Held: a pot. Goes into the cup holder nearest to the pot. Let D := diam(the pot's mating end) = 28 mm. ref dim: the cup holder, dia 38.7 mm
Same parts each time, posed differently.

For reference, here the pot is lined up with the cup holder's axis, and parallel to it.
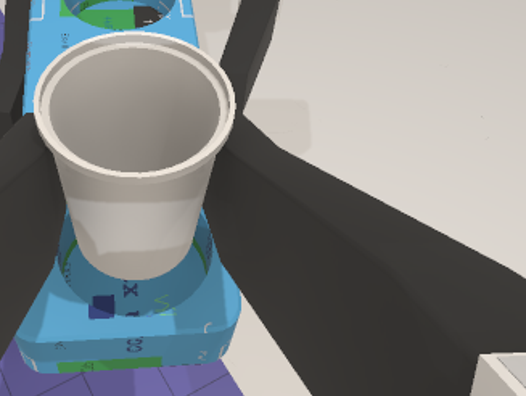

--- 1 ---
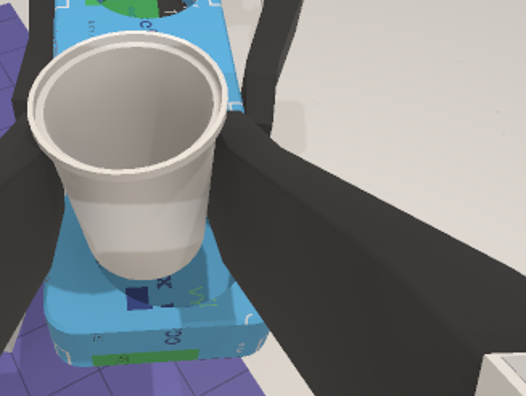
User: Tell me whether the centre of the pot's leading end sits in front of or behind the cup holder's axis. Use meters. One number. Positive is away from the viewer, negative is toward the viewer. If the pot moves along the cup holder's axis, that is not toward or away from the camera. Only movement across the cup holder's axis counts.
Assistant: -0.0005

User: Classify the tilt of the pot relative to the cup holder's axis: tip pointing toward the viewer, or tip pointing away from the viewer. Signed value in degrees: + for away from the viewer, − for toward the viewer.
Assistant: -0.5
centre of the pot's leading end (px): [145, 228]

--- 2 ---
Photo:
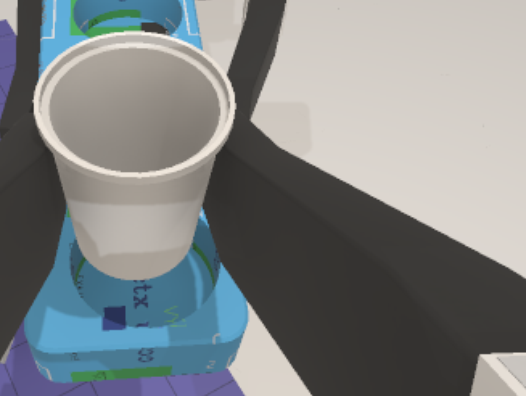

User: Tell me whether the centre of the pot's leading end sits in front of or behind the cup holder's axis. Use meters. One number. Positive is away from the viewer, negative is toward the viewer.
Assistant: -0.0003

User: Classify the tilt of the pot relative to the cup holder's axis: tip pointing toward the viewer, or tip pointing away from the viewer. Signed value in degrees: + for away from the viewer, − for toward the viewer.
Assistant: +0.4
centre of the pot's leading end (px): [134, 227]

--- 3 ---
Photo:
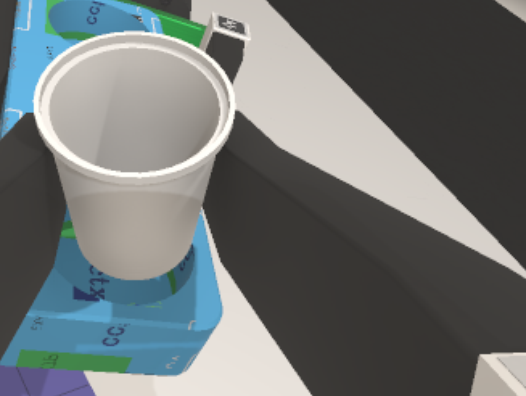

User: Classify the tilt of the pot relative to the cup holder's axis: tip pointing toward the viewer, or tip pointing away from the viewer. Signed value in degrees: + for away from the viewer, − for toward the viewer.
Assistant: +15.4
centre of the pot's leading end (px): [134, 227]

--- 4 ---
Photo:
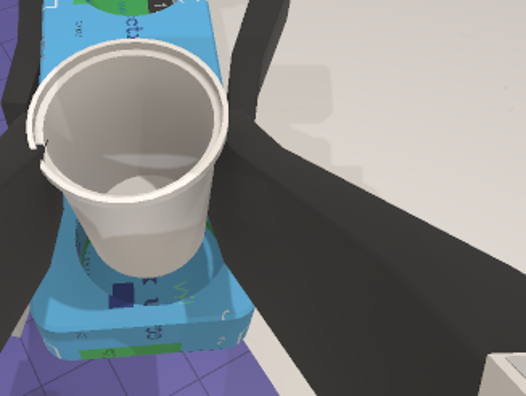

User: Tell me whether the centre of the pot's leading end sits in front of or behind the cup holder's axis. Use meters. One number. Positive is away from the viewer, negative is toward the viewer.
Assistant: -0.0011

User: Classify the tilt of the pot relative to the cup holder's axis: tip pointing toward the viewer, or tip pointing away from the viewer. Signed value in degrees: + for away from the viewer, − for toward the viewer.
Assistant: +3.7
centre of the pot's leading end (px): [147, 223]

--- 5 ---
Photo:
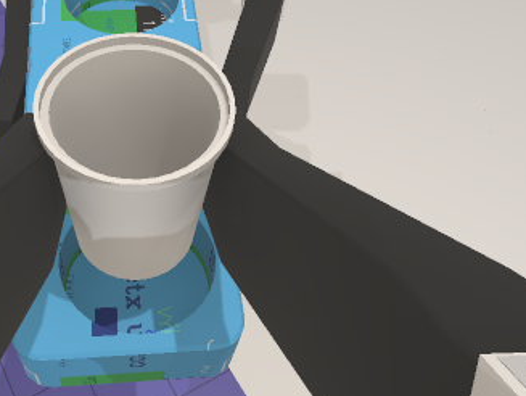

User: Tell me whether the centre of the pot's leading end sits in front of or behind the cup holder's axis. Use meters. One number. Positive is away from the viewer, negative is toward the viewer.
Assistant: +0.0040

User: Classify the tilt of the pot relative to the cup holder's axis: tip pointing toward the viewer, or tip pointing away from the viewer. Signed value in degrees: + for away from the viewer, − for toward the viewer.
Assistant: 0.0
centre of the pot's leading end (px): [135, 226]

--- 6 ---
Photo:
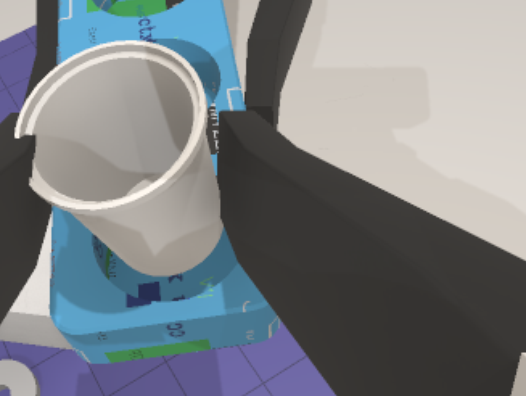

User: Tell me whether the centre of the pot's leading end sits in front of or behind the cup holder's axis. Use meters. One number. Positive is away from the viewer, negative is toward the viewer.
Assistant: -0.0001

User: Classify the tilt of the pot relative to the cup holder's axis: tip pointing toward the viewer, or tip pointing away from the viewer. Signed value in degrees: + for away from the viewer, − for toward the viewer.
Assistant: +4.6
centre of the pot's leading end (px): [166, 221]

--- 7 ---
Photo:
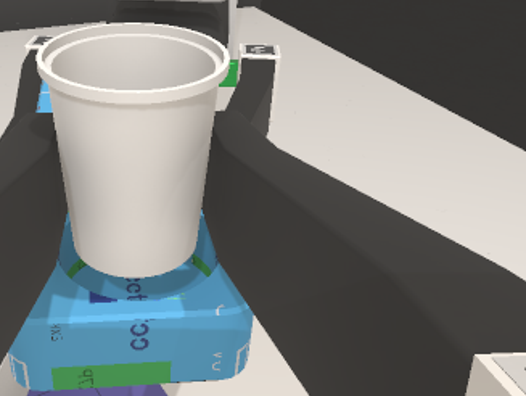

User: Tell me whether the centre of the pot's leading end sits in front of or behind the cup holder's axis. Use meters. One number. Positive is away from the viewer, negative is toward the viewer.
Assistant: -0.0026

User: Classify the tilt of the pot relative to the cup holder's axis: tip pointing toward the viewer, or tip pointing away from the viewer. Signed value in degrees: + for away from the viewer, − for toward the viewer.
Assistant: 0.0
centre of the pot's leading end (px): [135, 237]
